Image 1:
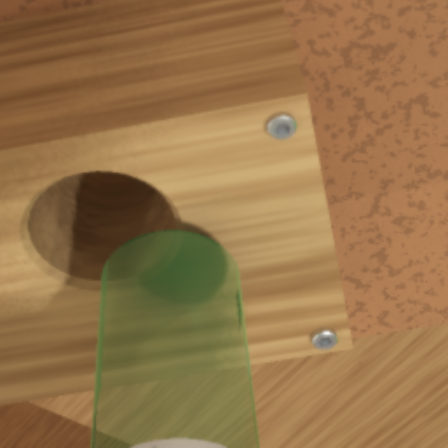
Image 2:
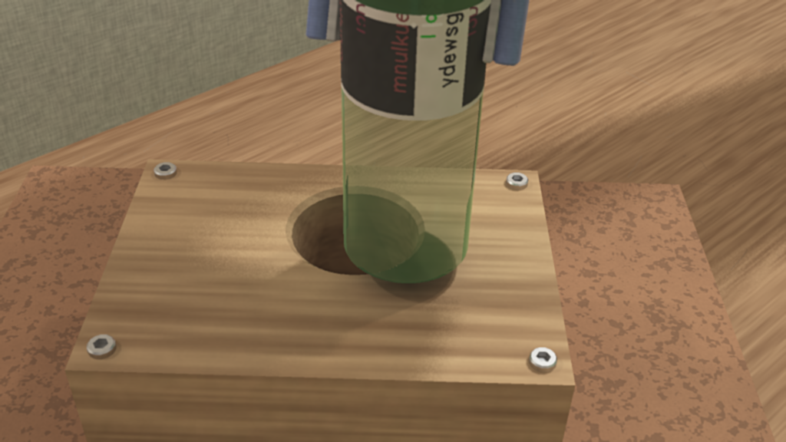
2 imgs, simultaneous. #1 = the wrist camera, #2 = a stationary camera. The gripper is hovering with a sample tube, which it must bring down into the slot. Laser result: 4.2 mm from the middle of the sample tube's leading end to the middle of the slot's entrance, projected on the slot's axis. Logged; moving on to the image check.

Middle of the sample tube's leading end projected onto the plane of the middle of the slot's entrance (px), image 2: [405, 258]
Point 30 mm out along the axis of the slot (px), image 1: [91, 377]

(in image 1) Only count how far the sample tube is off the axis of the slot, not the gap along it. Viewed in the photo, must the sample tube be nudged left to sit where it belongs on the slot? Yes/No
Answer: Yes

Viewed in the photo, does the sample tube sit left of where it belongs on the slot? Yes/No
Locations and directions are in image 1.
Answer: No
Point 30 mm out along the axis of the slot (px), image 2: [354, 114]
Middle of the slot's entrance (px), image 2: [355, 227]

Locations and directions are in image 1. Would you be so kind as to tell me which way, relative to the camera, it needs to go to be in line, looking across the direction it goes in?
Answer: Toward the camera
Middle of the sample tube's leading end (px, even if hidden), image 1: [170, 277]
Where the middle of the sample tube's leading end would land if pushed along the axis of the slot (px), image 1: [170, 260]
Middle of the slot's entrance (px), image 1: [101, 233]
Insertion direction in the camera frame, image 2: [-0.02, 0.77, 0.63]
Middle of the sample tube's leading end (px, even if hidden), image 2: [405, 244]
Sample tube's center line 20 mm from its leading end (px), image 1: [173, 373]

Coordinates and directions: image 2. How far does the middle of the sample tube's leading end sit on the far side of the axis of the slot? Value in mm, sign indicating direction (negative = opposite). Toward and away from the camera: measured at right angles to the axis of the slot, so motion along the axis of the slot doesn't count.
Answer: -10.1
